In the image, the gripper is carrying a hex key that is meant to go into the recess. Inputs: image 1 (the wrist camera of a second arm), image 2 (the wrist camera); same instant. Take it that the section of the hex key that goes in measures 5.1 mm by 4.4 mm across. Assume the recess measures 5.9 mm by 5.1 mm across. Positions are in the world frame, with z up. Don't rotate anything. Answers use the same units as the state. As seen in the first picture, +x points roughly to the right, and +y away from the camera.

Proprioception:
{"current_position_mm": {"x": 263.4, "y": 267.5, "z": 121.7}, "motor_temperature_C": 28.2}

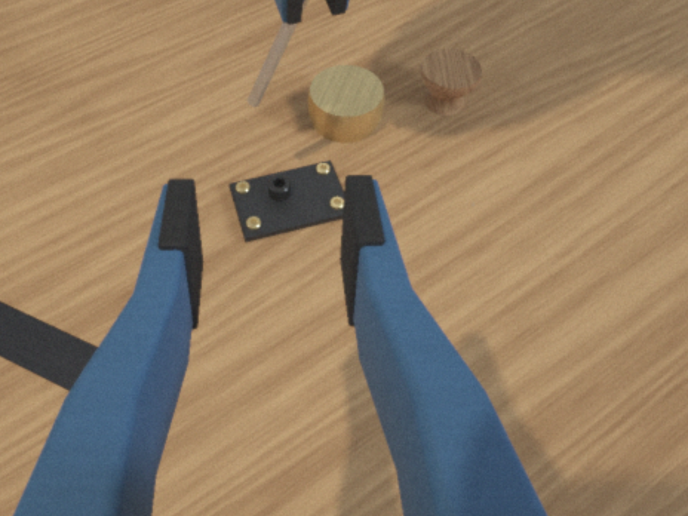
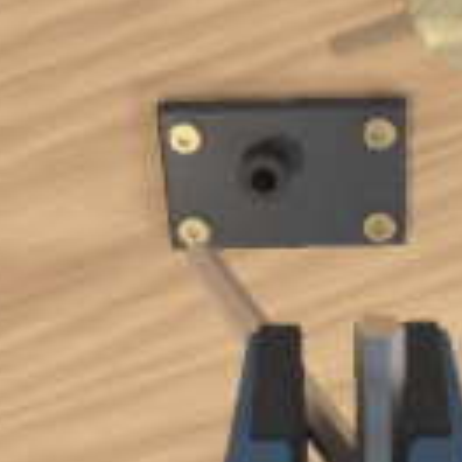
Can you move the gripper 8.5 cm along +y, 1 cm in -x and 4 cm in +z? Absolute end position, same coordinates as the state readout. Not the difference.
{"x": 253.4, "y": 352.5, "z": 161.7}
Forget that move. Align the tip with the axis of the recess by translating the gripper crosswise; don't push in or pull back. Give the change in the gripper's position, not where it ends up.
{"x": 8.5, "y": -6.6, "z": 0.0}
